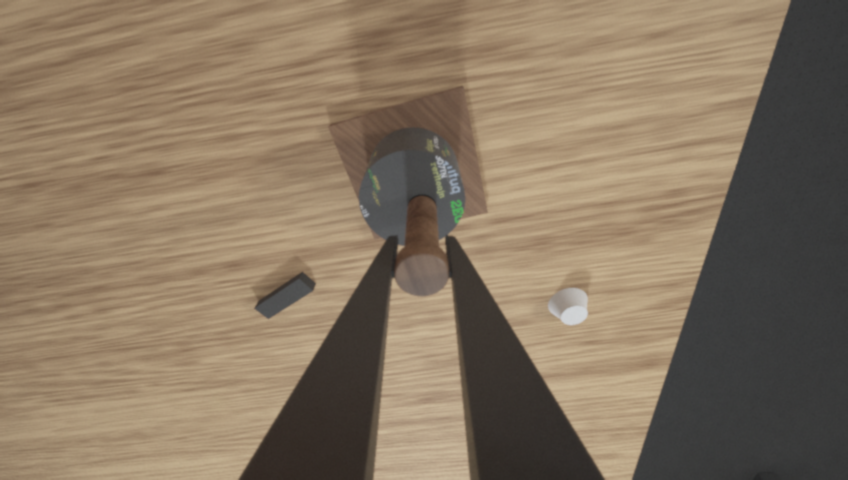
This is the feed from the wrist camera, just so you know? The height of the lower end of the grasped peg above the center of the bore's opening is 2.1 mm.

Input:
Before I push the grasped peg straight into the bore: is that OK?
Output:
Yes. It's lined up and straight, so push it straight in.
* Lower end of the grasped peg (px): [421, 209]
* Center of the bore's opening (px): [422, 207]
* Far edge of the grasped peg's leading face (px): [421, 222]
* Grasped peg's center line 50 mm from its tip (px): [421, 263]
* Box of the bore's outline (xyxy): [407, 194, 436, 220]
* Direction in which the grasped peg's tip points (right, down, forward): [0.00, -0.55, 0.84]
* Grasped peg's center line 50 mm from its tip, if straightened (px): [422, 263]
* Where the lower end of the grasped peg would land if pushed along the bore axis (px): [421, 207]
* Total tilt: 0°
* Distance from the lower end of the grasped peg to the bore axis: 0.1 mm
